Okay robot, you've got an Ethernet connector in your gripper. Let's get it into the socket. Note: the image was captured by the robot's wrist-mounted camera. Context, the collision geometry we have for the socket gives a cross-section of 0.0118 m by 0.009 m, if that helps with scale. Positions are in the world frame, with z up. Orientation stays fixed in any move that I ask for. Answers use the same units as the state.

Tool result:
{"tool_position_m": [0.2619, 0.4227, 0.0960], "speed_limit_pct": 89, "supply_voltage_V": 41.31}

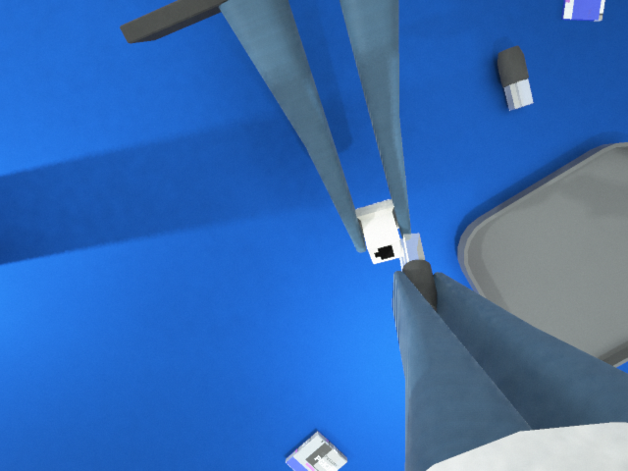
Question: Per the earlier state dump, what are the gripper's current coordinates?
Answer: [0.2619, 0.4227, 0.0960]
